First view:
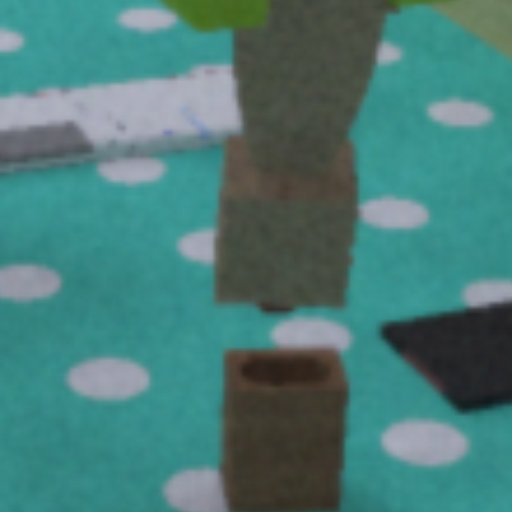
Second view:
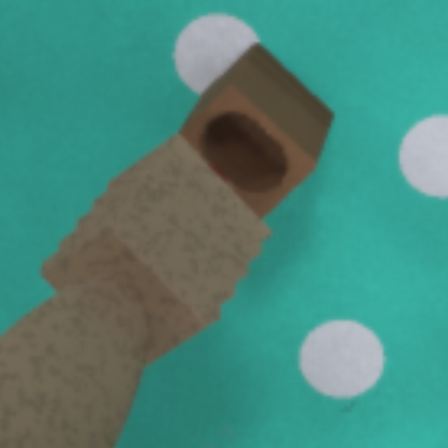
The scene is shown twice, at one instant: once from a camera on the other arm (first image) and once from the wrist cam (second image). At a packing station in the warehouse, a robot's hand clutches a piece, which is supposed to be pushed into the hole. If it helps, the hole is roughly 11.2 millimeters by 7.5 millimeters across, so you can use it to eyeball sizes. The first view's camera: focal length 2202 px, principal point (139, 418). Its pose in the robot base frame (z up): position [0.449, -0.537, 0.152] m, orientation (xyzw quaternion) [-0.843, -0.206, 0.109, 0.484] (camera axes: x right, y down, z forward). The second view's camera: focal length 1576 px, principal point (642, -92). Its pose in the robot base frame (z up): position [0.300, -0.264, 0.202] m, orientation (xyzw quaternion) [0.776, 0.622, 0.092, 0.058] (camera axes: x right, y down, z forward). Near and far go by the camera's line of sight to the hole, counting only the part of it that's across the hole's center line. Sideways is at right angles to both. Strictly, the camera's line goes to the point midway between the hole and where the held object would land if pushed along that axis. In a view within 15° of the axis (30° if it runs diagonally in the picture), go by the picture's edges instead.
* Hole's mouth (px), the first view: (286, 368)
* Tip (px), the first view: (275, 307)
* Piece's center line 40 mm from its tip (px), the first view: (305, 49)
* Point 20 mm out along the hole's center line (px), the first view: (294, 223)
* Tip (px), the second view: (212, 177)
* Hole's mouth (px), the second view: (244, 154)
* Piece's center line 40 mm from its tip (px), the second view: (39, 418)
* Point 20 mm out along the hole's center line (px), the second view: (211, 220)
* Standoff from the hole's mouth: 9 mm
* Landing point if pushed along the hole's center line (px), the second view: (227, 149)
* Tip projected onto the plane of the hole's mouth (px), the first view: (271, 372)
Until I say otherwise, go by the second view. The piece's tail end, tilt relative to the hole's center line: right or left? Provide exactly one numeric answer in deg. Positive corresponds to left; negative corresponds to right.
+5.7
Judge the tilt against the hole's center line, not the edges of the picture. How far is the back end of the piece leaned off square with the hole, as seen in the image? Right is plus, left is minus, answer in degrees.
-5.7°
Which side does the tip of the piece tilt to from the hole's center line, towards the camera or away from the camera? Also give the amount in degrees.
Towards, 16.9°
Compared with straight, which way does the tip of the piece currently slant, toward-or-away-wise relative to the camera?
Toward the camera
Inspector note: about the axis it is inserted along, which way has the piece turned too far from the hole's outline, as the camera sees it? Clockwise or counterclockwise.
clockwise
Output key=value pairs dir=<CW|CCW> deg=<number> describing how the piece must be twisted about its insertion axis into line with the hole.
dir=CCW deg=5.0
